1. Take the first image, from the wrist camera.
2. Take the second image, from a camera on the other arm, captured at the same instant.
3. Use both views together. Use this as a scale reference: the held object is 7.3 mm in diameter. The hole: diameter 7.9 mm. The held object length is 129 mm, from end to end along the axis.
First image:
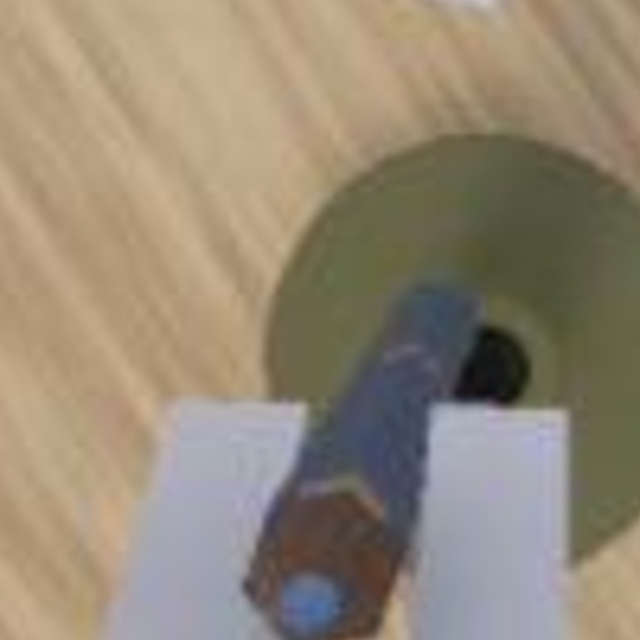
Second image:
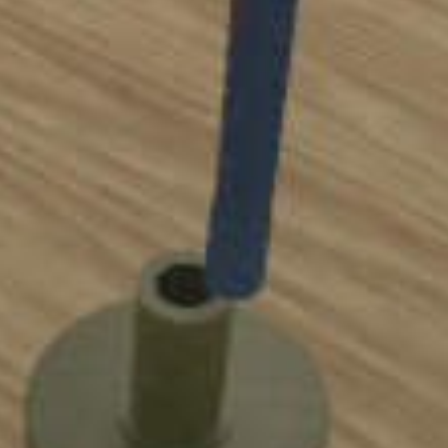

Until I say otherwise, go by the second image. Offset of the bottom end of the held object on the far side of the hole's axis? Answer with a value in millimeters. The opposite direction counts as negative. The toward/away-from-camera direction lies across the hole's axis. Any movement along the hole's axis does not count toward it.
-2.7

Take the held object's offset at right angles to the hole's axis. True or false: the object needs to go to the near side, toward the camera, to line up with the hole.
False

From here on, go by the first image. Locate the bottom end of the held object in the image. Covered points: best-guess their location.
x=435, y=319

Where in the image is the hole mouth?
x=486, y=369

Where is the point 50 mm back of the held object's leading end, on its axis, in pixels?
x=406, y=385

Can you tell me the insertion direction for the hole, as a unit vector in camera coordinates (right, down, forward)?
[0.00, 0.14, 0.99]

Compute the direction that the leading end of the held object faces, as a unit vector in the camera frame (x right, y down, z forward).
[0.00, 0.14, 0.99]

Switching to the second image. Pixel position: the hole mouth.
x=185, y=285

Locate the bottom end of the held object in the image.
x=233, y=284

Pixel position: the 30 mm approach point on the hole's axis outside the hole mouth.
x=200, y=94

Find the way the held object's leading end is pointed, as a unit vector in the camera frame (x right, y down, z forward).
[0.01, 0.71, 0.70]

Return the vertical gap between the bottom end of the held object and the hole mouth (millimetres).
3.7 mm

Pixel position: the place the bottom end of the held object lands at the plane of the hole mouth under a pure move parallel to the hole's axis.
x=230, y=305

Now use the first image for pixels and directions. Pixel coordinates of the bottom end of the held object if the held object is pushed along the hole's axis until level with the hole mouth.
x=437, y=315

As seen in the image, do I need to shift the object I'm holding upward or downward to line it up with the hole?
downward

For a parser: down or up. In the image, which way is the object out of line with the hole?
up

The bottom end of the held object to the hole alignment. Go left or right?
Right
